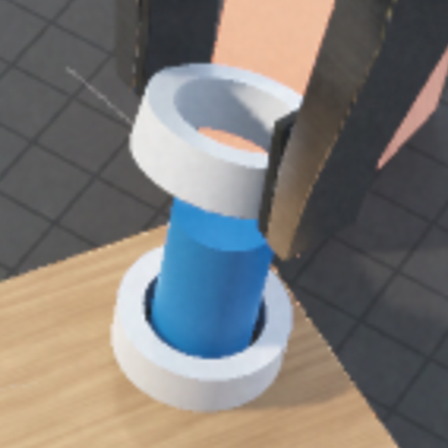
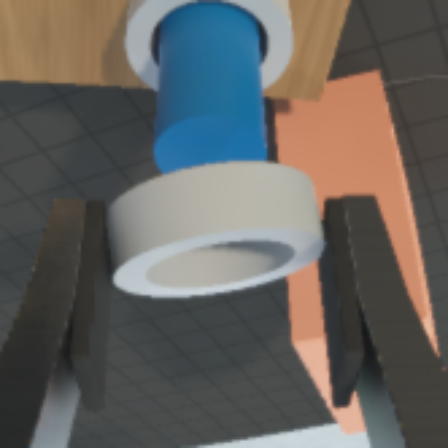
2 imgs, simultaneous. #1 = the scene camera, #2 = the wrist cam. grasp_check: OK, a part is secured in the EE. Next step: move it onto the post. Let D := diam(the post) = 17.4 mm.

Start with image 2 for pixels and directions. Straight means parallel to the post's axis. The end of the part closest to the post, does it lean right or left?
It leans left.

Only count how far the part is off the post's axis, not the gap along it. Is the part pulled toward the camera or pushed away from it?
pulled

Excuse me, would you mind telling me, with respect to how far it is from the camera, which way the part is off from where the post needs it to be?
Too near the camera

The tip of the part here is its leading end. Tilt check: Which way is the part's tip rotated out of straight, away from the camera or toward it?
The tip is rotated 18° toward the camera.

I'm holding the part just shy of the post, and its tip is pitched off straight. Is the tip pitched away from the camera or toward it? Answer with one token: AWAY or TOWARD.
TOWARD
